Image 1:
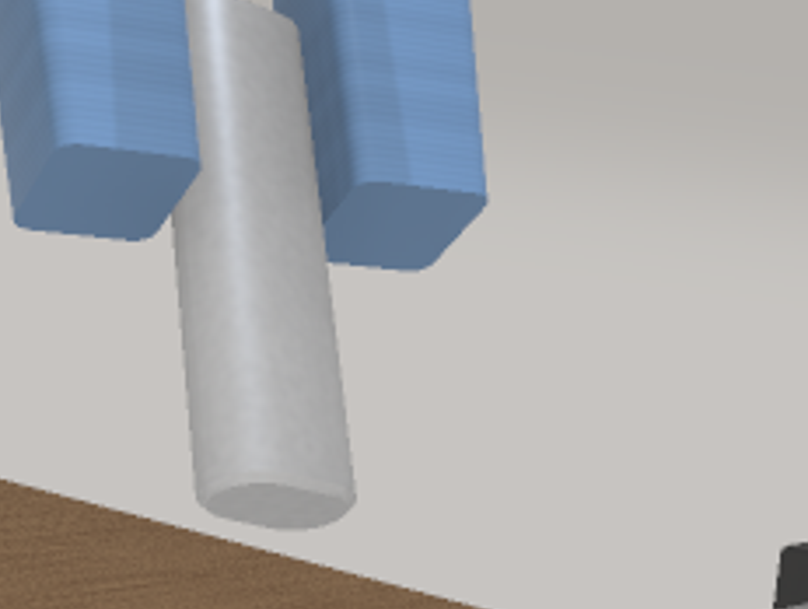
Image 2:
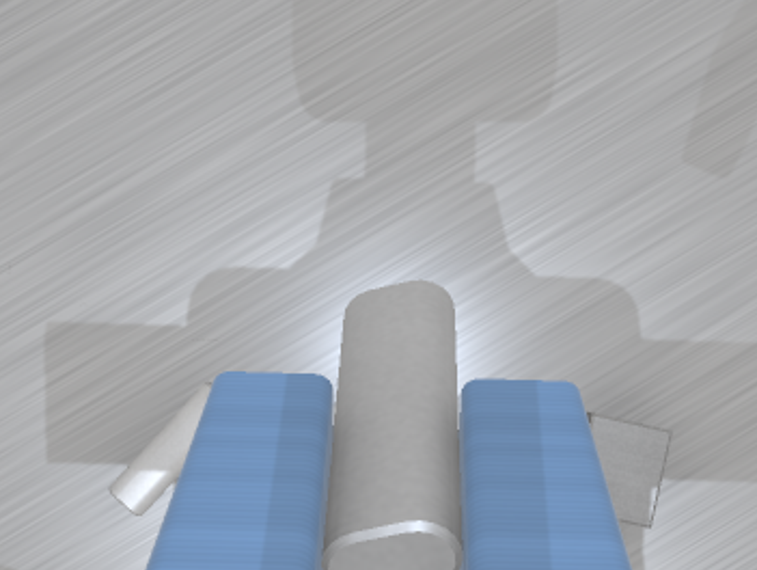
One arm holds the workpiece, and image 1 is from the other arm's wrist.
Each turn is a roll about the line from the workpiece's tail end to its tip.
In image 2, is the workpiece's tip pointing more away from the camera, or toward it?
away

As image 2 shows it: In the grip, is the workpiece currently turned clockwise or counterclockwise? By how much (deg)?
counterclockwise, 17 deg

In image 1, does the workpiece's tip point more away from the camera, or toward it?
toward

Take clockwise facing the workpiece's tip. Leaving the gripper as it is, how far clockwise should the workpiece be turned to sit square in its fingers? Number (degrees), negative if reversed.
-17
